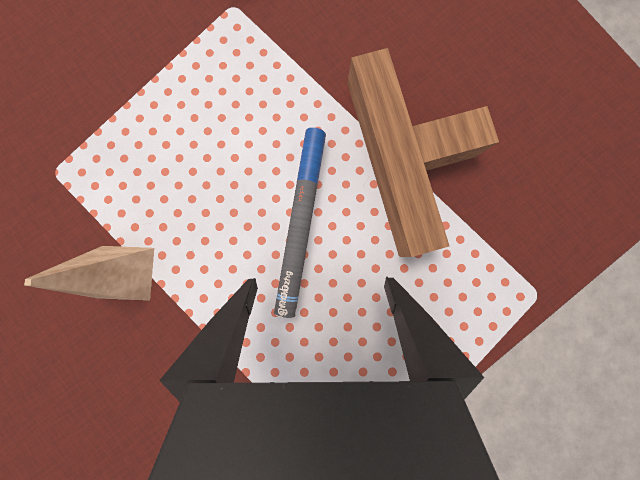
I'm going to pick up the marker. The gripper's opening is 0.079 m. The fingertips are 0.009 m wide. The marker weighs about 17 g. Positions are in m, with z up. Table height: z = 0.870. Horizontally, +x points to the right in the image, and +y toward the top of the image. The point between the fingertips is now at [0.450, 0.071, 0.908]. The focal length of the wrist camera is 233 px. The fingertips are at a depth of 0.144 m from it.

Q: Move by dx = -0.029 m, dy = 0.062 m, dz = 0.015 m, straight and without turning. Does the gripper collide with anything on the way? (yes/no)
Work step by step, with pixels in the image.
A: Path of the gripper's tip: [320, 282] to [270, 174]
Height above the table: 0.038 m to 0.053 m
Nothing is in the way.
Answer: no

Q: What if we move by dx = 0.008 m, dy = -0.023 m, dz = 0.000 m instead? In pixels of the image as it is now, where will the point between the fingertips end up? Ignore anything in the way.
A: [333, 319]

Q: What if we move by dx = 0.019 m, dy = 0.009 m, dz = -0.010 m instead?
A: [349, 266]

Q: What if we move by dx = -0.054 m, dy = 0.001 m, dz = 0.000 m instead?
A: [233, 280]

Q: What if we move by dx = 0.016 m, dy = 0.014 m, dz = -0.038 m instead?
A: [340, 258]
